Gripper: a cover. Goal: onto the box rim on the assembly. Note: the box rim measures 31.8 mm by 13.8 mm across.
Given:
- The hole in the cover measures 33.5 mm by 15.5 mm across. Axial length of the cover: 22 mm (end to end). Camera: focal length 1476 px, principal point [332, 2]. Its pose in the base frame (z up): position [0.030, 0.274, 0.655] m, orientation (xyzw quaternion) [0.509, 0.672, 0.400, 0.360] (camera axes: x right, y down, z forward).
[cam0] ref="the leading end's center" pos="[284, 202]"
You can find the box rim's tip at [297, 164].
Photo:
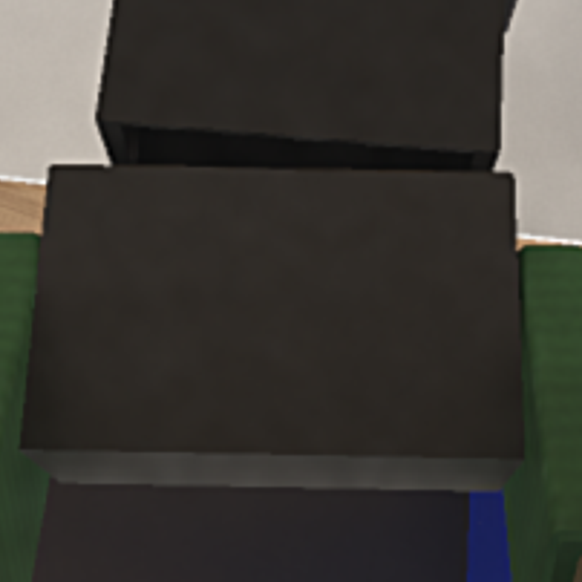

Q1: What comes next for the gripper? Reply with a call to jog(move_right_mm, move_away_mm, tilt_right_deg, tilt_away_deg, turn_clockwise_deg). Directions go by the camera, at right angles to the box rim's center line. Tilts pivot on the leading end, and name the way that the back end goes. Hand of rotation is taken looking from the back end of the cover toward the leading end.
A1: jog(0.7, -2.8, -3, 0, 1)
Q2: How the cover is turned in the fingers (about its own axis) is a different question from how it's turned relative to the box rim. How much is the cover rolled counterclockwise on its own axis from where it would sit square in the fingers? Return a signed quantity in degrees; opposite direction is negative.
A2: 1
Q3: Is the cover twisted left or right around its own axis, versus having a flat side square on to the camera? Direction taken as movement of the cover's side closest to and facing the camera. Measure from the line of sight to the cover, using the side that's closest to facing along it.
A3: Left
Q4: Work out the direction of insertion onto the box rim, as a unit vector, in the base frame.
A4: [0.00, 0.00, -1.00]
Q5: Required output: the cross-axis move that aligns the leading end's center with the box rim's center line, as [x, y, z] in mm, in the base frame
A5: [-2.9, 0.2, 0.0]
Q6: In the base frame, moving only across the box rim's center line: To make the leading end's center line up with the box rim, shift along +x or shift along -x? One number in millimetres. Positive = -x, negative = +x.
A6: 3
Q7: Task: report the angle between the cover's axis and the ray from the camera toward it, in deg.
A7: 73
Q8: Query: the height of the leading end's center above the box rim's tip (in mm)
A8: 2
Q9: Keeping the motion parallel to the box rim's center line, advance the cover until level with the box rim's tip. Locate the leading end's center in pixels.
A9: [287, 173]
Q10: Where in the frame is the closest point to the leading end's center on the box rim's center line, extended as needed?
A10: [294, 192]
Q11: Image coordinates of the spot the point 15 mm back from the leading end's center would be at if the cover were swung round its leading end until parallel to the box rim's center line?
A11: [267, 384]
